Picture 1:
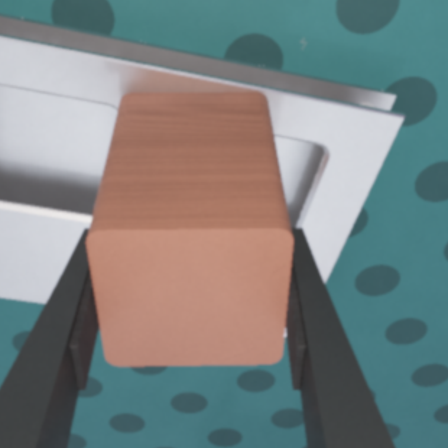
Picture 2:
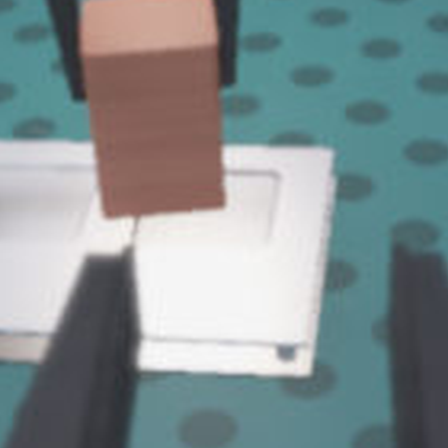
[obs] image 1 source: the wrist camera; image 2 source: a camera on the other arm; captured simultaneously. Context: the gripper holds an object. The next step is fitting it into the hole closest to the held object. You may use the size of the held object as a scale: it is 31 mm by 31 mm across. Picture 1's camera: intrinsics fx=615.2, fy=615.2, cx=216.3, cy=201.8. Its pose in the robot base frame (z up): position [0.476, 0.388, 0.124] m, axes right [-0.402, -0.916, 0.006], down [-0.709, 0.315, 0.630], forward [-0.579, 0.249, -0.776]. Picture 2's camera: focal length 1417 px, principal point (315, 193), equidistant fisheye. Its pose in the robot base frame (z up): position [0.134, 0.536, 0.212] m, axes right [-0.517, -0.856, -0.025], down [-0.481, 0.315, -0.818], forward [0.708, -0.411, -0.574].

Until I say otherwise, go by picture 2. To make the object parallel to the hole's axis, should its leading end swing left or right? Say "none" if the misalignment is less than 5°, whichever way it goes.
none
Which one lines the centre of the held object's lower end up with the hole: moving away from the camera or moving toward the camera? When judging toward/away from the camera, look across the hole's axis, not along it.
Toward
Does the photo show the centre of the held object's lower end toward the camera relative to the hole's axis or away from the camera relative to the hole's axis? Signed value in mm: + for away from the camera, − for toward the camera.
11
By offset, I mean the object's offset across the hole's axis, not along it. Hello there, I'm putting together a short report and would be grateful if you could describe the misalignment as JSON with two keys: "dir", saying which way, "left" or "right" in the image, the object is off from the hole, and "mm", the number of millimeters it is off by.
{"dir": "left", "mm": 11}
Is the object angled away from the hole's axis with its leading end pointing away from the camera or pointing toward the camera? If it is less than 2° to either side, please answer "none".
Toward
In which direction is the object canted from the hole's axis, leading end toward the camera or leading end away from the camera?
Toward
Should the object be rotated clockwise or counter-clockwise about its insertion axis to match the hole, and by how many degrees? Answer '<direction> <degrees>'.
clockwise 12
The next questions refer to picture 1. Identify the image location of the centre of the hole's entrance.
(242, 191)
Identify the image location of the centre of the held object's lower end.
(195, 156)
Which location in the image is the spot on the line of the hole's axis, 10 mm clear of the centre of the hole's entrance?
(243, 219)
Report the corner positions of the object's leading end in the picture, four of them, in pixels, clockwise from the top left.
(118, 92), (269, 91), (262, 211), (131, 212)
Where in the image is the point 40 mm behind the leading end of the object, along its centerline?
(192, 283)
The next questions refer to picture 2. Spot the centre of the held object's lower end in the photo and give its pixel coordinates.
(162, 182)
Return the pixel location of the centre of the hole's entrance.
(207, 206)
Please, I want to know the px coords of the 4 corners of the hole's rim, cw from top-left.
(155, 168), (278, 171), (264, 247), (131, 243)
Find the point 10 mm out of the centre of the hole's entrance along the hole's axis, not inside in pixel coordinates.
(204, 172)
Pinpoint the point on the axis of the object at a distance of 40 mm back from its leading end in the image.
(149, 39)
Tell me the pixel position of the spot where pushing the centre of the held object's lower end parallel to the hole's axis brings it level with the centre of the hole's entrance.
(162, 185)
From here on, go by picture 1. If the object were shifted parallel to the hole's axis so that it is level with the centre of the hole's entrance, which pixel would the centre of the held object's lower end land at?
(195, 153)
